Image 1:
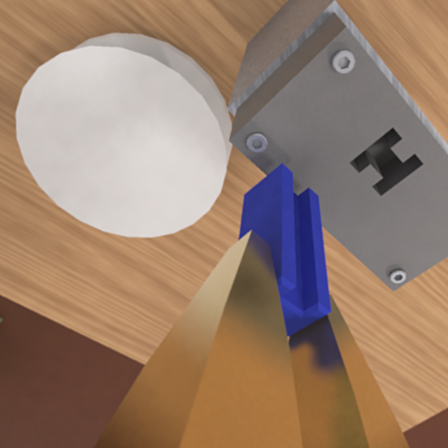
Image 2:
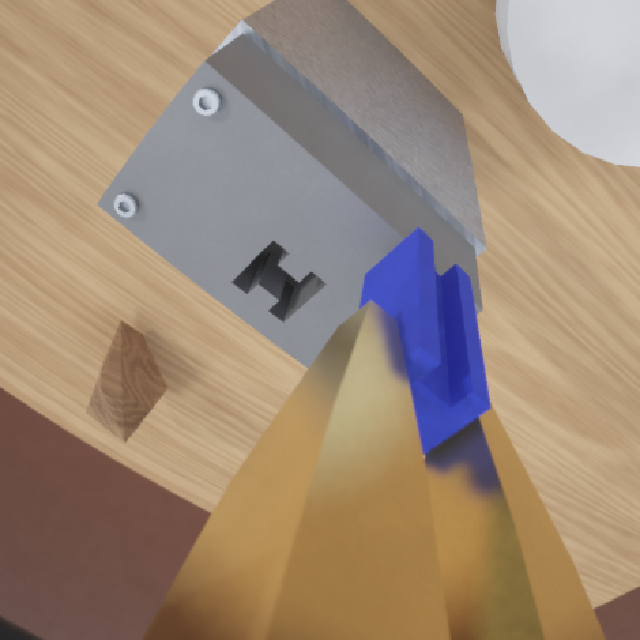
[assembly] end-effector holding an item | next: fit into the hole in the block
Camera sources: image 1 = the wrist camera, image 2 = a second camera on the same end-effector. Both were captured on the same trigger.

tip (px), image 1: (281, 193)
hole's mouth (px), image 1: (386, 163)
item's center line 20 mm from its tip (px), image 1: (281, 241)
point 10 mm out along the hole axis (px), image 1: (394, 179)
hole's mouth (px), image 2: (278, 283)
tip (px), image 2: (417, 273)
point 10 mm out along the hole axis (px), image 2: (268, 310)
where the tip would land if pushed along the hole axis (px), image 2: (417, 258)
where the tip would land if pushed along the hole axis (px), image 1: (281, 183)
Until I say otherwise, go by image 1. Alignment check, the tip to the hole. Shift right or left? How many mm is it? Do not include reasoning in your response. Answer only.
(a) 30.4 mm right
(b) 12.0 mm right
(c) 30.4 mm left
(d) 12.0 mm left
a
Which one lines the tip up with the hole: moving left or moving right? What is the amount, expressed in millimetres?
30.4 mm right
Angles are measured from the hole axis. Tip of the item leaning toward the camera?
Yes
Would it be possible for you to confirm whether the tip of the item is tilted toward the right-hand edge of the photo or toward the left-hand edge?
It is tilted toward the right-hand edge.
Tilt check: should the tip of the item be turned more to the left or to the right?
left
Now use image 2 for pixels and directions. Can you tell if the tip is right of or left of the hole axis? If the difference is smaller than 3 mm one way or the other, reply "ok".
right
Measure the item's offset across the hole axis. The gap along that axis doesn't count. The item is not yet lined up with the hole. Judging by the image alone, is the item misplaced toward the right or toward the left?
Toward the right
